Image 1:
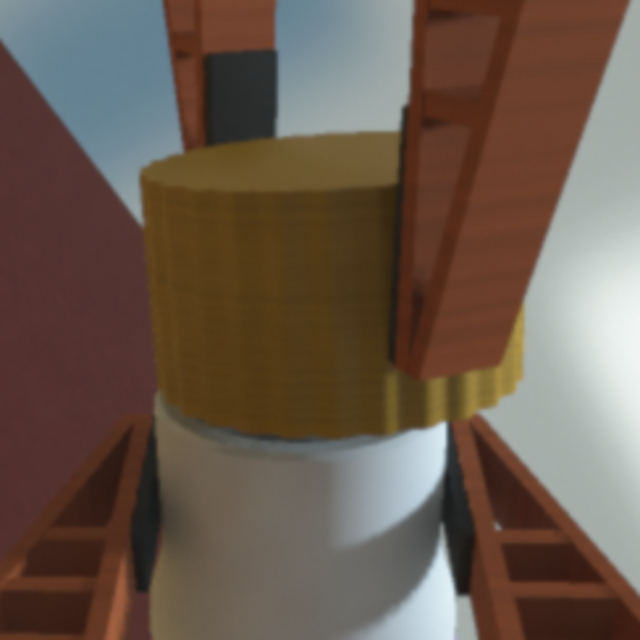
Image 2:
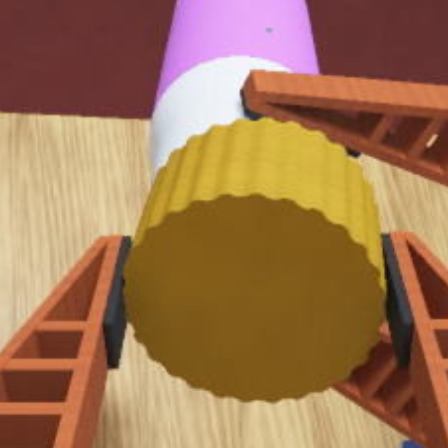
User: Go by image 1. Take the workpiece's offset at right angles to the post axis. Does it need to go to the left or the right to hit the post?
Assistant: left

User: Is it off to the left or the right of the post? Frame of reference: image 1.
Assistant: right

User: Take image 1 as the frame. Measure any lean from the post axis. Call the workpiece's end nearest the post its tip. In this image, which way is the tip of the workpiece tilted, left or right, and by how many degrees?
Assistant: Right, 2 degrees

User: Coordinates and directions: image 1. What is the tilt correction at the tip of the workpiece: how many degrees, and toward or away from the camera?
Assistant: 4° away from the camera

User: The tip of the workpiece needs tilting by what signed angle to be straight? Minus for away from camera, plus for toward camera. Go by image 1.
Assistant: -4°

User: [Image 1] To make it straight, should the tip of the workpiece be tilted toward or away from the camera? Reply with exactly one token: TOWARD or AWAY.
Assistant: AWAY

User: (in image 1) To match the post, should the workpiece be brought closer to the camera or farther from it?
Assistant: Farther

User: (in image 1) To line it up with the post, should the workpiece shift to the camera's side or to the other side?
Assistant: the other side

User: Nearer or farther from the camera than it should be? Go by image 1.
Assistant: nearer
